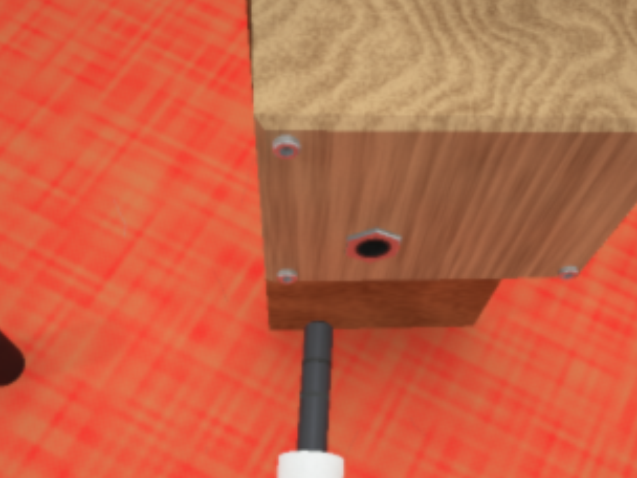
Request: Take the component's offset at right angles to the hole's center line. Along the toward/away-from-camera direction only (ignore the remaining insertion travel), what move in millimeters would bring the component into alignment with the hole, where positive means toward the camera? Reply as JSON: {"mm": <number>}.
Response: {"mm": -1.4}

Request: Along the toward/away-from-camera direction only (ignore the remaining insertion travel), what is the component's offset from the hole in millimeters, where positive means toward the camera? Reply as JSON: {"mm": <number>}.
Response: {"mm": 1.4}

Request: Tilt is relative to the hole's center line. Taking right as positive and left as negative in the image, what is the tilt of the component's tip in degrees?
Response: 6°

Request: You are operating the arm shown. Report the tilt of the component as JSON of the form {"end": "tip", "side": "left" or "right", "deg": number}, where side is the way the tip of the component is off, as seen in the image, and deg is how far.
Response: {"end": "tip", "side": "right", "deg": 6}

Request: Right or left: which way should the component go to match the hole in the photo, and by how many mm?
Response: Right, 13.0 mm

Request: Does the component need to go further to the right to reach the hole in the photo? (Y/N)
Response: Y

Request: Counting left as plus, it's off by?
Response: 13.0 mm
